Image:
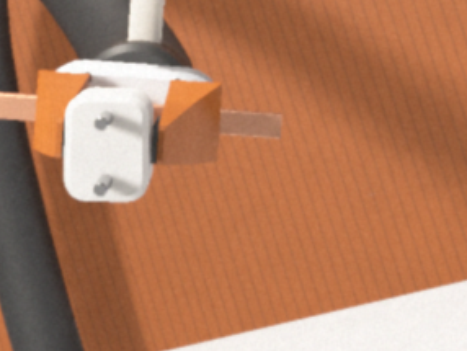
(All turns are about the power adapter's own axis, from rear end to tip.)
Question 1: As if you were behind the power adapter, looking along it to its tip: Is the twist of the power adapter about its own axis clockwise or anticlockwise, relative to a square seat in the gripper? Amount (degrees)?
Clockwise, 3 degrees
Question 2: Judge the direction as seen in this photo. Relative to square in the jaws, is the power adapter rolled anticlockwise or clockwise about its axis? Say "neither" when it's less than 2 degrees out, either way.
Anticlockwise
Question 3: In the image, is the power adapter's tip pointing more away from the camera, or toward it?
Toward
